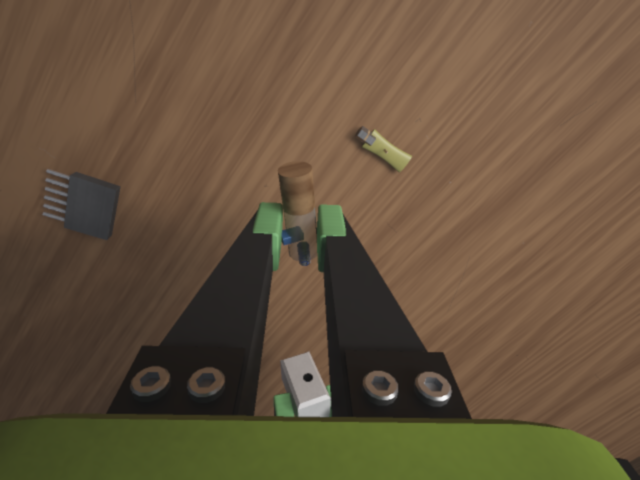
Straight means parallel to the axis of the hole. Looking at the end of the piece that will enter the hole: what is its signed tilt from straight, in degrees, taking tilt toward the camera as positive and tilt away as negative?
-4°

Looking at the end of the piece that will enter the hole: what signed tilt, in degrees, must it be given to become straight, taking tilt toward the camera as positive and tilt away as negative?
4°

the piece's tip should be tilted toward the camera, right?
yes

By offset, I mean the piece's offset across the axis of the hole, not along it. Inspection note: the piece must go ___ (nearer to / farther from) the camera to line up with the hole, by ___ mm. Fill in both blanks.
Farther from, 1.4 mm

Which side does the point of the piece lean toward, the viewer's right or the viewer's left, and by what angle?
The viewer's right, 4°
